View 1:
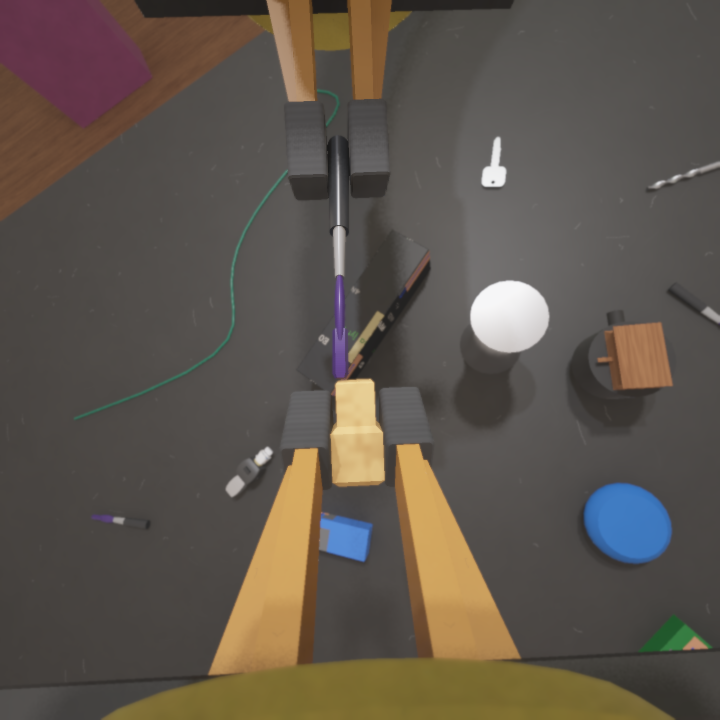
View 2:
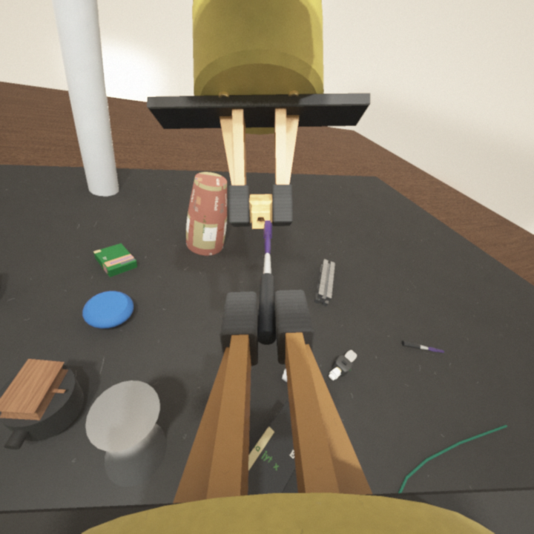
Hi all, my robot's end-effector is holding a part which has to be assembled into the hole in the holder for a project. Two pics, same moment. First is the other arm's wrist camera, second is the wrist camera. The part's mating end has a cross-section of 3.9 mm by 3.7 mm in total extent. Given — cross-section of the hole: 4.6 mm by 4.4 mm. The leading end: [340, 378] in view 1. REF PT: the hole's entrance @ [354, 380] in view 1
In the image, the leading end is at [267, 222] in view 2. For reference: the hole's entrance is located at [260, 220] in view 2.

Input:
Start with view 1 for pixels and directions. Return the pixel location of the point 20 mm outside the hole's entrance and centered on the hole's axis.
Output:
[351, 298]
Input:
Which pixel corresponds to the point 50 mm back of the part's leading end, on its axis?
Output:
[338, 194]
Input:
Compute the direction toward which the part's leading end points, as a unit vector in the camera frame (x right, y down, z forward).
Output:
[0.02, 0.98, -0.18]
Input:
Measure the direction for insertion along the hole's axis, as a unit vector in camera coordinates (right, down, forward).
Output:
[0.04, 1.00, 0.01]
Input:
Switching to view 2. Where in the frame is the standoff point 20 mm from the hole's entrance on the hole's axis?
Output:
[260, 238]
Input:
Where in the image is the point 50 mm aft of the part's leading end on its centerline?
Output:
[266, 301]
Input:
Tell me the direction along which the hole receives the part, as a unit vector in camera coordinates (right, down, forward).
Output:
[-0.01, -0.53, 0.85]
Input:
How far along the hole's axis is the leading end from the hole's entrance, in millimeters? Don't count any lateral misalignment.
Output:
0.7 mm
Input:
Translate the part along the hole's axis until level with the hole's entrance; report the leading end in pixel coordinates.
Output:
[267, 221]
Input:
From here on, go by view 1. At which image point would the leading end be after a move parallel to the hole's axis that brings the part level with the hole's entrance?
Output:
[340, 381]
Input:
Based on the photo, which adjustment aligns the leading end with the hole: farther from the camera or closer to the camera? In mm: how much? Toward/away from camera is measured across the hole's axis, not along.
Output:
closer, 0.6 mm
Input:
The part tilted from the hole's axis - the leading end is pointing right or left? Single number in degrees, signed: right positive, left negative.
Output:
-1
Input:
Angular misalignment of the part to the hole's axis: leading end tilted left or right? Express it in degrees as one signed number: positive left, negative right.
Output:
1
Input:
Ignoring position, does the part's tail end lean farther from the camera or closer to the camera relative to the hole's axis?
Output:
farther
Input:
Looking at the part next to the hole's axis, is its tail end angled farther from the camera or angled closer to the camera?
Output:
farther
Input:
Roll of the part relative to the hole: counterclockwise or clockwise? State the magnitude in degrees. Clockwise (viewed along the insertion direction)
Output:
Hard to tell from this view: probably between 10 degrees clockwise and 20 degrees counterclockwise. I'd look again from closer, or from another side.
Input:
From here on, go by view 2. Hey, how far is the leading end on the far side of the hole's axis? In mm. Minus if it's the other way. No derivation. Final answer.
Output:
0.5
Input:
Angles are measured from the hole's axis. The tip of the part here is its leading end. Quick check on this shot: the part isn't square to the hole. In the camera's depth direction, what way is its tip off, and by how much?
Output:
Toward the camera, 11°
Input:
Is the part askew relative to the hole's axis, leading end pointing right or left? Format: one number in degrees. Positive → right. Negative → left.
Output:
1
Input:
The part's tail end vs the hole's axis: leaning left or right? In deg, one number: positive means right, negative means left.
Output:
-1
